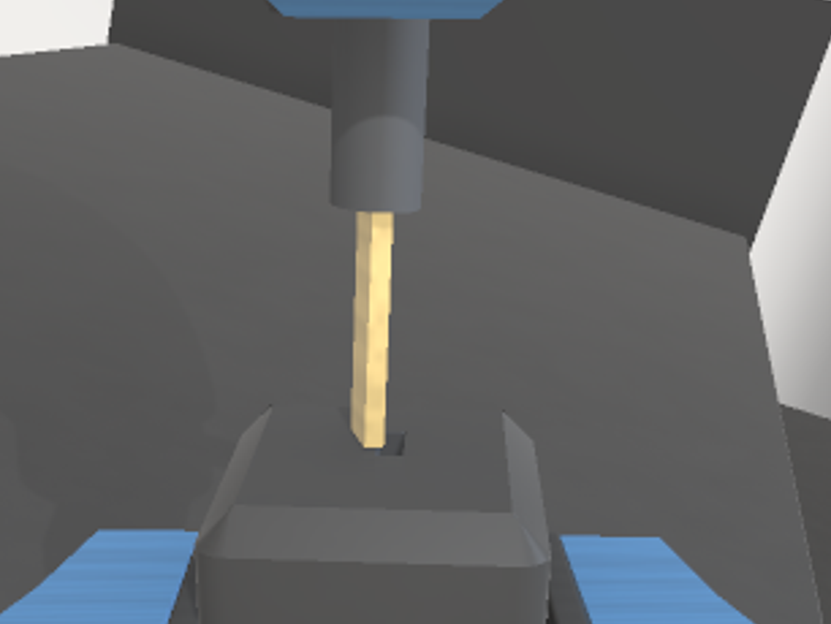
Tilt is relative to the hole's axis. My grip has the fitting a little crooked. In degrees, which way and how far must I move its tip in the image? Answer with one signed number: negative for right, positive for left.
-2°
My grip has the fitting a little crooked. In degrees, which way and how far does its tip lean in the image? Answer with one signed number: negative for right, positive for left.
2°
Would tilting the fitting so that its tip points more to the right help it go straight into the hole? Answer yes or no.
yes
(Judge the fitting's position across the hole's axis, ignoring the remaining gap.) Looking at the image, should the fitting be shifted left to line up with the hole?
No
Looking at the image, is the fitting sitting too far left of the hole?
Yes
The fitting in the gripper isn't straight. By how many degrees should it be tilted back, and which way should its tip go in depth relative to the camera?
2°, tip away from the camera
